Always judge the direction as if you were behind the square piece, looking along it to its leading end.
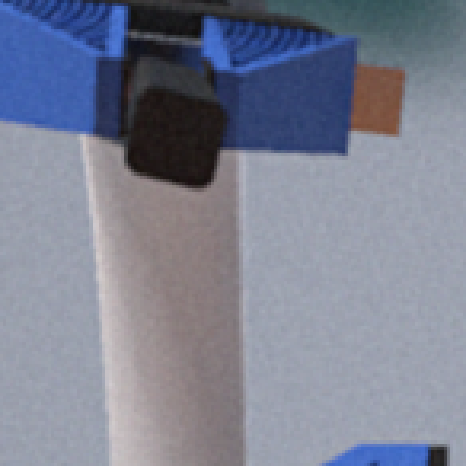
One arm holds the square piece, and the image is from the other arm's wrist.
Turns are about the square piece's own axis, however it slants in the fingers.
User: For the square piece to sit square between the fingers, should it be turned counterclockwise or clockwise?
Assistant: Clockwise
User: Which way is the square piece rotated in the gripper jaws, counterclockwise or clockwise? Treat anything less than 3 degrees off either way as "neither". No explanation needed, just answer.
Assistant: Counterclockwise
